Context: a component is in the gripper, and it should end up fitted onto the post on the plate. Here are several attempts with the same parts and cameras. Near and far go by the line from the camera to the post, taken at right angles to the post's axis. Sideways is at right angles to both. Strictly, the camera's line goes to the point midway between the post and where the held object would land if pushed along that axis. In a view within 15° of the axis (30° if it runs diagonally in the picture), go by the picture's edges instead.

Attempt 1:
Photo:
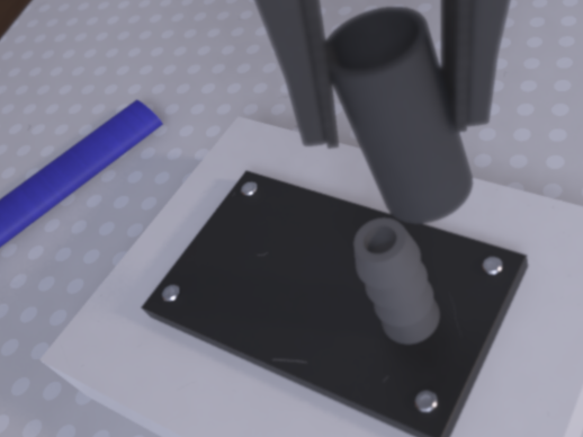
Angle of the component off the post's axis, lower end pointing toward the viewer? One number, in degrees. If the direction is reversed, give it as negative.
+4.5

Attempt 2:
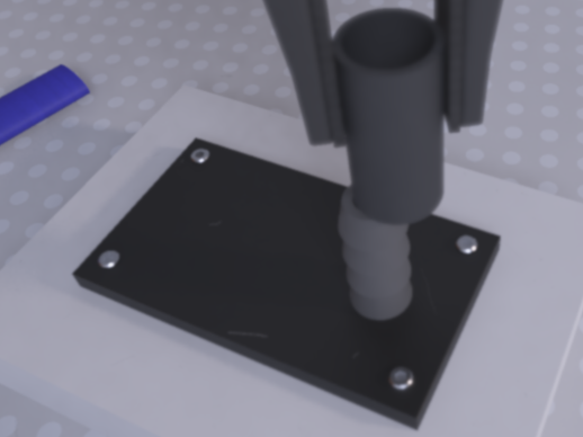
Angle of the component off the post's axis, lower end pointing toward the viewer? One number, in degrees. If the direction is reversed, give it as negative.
0.0

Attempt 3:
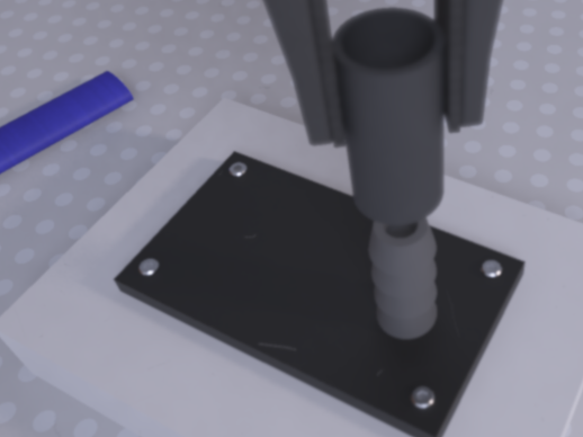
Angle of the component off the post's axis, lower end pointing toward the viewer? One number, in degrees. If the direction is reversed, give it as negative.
0.0
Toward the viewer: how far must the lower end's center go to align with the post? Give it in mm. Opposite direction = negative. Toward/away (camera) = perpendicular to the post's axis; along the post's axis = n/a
0.0

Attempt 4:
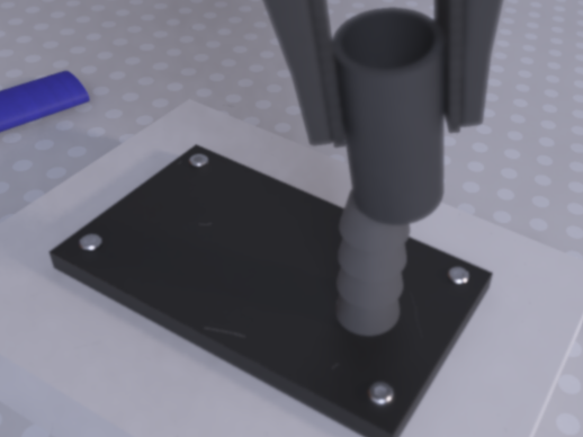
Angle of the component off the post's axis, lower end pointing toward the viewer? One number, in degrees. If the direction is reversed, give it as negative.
-8.7
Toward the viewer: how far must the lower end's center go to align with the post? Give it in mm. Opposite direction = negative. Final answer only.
+0.4

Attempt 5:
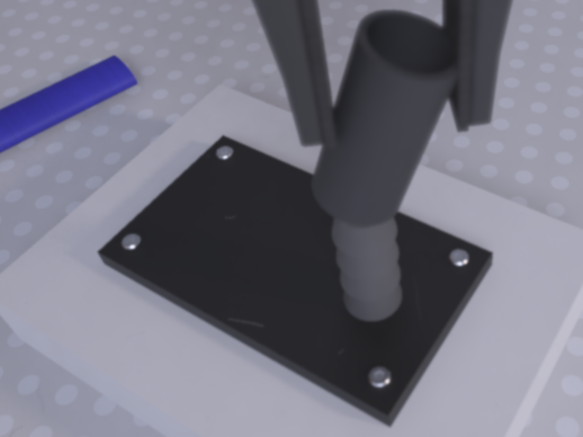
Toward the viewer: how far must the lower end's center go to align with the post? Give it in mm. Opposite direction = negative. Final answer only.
-5.6

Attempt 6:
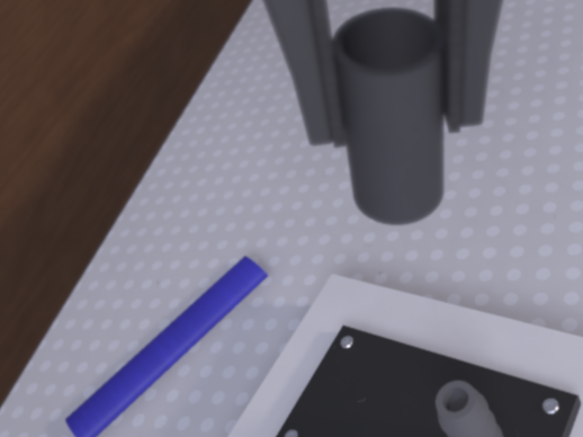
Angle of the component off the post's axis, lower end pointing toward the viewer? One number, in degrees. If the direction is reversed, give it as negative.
-9.7

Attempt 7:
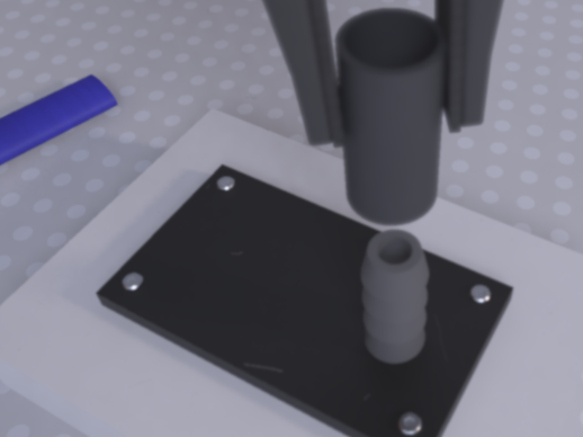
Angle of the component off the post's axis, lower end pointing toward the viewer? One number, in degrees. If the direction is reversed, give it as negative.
0.0
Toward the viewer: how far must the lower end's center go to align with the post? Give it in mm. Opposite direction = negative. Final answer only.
+3.5

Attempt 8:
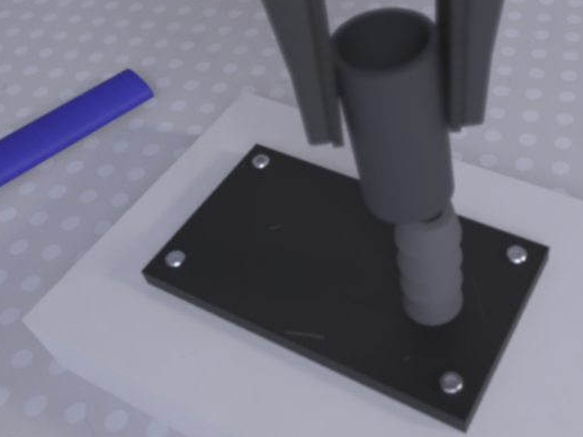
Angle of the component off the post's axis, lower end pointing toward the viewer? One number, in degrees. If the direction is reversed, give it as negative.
-0.2
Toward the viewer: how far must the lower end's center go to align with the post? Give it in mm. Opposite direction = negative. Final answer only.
-1.7
